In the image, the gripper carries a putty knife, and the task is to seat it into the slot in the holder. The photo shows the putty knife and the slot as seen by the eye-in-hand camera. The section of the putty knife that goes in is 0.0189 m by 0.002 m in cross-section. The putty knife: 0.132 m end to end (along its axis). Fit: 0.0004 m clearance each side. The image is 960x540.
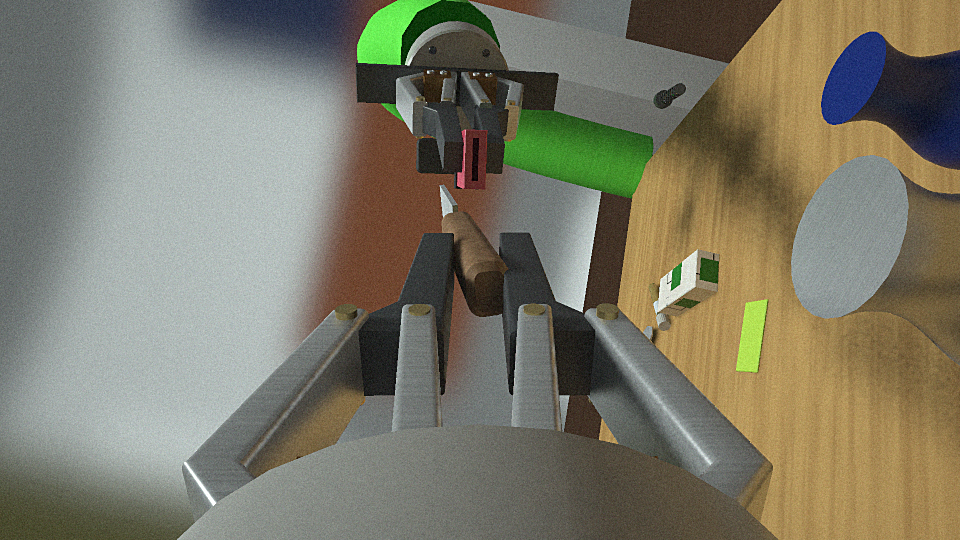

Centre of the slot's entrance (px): (475, 159)
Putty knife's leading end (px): (442, 202)
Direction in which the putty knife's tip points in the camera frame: [-0.14, -0.27, 0.95]
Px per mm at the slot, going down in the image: 2.2
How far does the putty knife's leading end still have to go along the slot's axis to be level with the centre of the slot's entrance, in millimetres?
Unclear when looking along the axis: about 0 to 26 mm. A side view would help.
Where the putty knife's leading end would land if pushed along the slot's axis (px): (442, 202)
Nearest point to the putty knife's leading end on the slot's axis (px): (476, 159)
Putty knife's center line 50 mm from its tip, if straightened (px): (449, 210)
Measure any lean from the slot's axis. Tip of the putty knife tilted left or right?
Left
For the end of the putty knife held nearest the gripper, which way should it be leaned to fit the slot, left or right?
left
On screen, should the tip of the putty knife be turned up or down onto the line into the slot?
down
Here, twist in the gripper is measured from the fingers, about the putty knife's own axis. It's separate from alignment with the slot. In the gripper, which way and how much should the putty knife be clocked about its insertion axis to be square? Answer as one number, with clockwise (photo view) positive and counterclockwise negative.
5°
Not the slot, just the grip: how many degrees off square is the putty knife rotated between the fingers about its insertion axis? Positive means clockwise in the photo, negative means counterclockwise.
-5°
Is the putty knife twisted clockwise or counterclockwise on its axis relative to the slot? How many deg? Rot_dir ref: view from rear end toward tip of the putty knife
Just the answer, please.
Counterclockwise, 8 degrees
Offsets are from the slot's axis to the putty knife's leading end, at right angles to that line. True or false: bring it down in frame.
False
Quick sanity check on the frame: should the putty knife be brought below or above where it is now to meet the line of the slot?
Above
